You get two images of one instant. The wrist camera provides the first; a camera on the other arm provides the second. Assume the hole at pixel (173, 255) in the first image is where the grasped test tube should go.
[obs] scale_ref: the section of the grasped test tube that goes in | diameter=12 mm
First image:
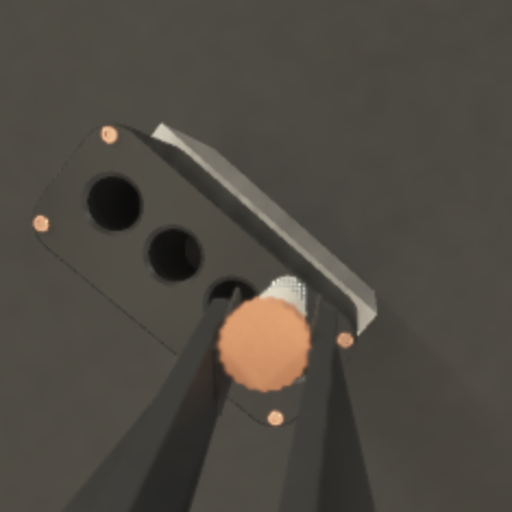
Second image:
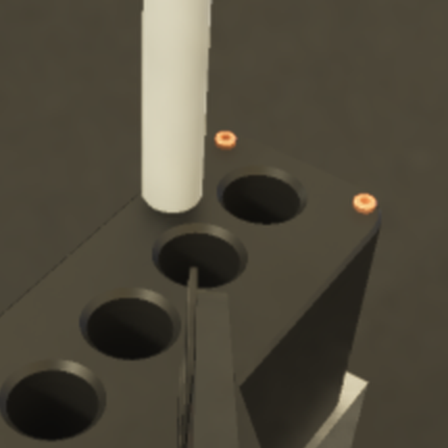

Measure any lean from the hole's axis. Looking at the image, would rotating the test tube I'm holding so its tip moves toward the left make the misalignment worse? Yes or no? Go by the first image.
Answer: Yes
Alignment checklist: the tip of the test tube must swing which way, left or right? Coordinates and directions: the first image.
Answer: right
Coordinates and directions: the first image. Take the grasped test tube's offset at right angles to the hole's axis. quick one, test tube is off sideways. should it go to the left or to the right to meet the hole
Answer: to the left
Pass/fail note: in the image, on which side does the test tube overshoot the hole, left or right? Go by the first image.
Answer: Right
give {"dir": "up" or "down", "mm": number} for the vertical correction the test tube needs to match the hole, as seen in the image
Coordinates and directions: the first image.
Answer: {"dir": "up", "mm": 11.9}
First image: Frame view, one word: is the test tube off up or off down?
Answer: down
